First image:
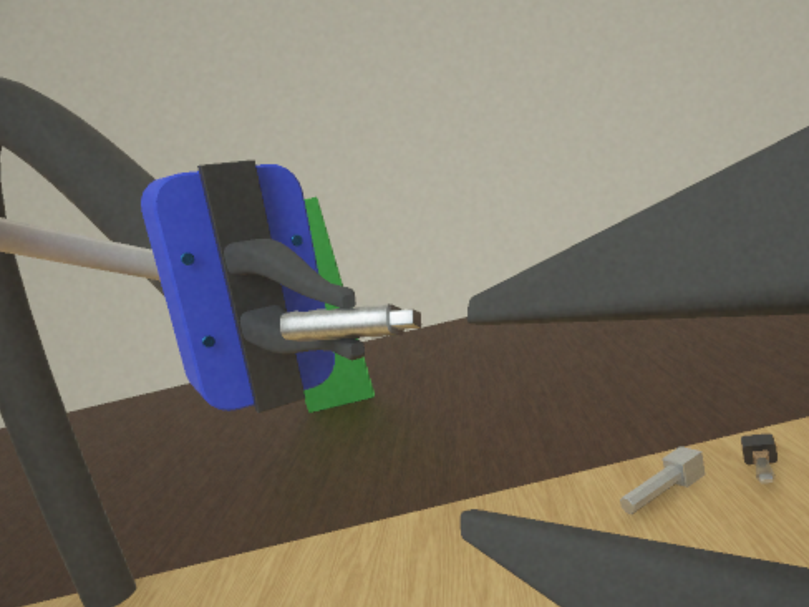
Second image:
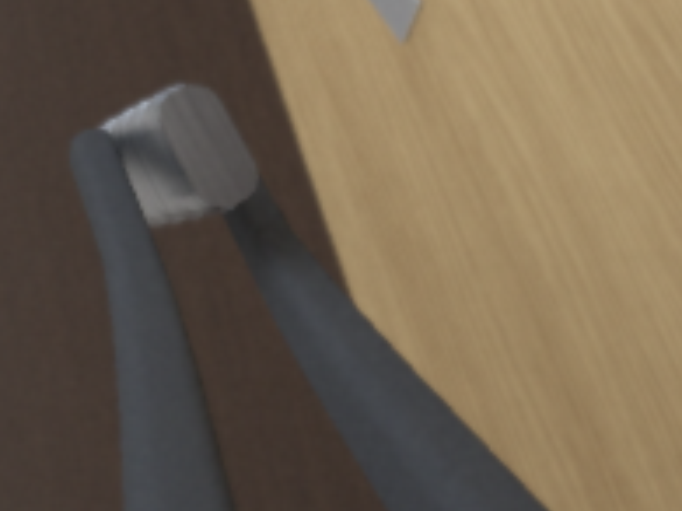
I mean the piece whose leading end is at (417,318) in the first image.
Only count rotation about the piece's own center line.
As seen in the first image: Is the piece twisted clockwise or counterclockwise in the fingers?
clockwise
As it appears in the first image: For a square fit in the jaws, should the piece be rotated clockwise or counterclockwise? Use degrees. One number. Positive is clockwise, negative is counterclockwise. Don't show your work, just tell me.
-23
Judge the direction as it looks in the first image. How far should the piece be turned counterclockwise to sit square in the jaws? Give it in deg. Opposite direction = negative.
23
